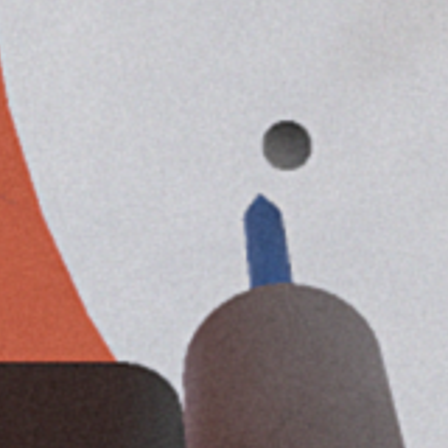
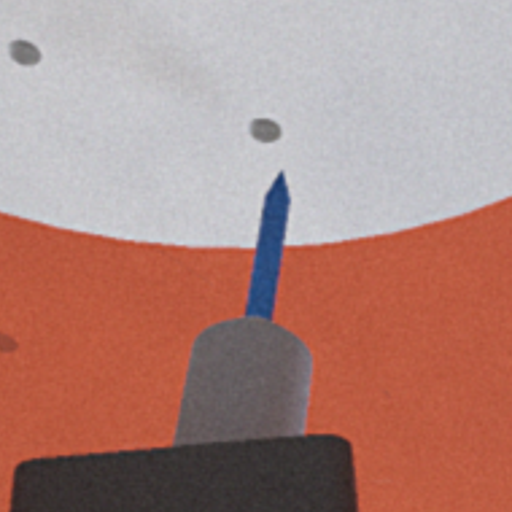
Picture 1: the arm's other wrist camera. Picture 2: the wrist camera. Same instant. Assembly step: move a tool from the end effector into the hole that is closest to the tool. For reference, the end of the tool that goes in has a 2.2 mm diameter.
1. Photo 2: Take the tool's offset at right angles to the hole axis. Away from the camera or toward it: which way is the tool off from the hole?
away
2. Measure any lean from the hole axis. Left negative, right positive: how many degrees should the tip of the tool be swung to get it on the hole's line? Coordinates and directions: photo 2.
2°
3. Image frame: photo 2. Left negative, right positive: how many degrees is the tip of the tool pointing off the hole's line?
-2°
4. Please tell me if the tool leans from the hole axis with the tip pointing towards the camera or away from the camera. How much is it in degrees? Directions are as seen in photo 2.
away, 6°
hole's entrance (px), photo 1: x=287, y=145
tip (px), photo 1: x=259, y=195
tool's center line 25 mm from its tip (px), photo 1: x=290, y=424
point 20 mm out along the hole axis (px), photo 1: x=274, y=280
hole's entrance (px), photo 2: x=264, y=130
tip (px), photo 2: x=281, y=171
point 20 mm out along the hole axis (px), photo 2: x=222, y=319
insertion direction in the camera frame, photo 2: [0.19, -0.82, 0.55]
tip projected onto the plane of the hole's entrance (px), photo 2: x=287, y=143
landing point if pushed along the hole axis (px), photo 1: x=262, y=176
